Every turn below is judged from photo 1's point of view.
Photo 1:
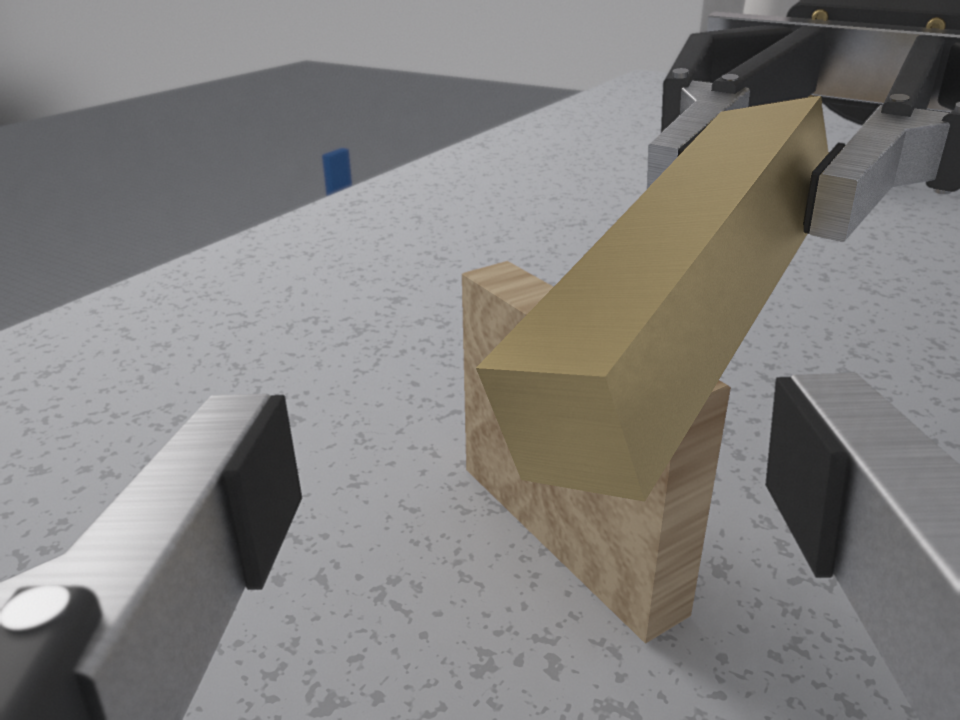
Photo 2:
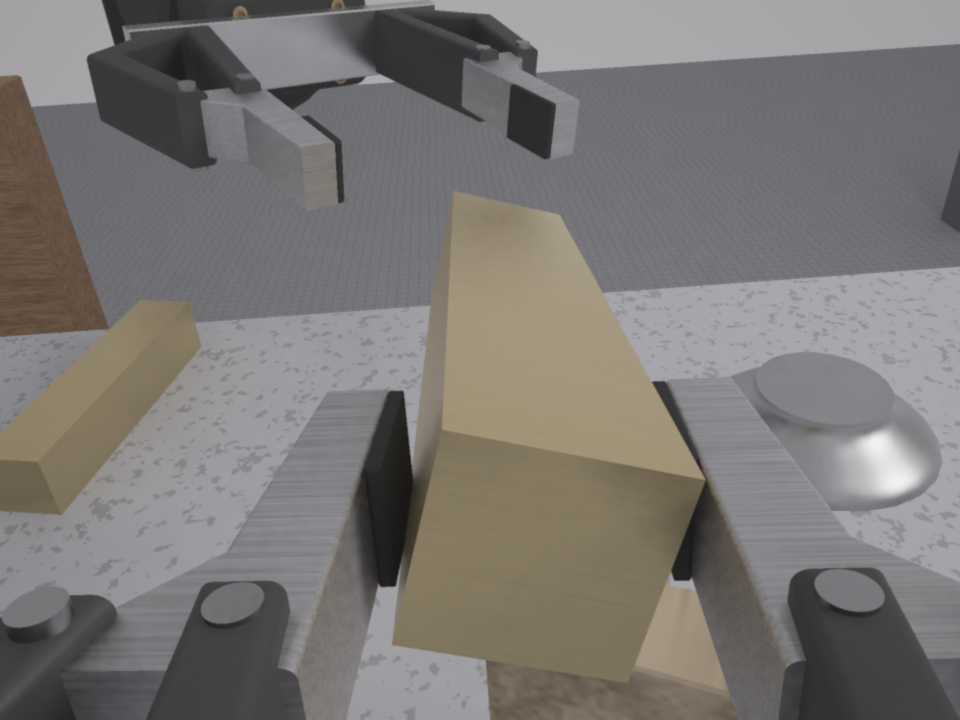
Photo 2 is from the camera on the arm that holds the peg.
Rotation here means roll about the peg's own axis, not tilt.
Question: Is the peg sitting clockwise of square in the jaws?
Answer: No
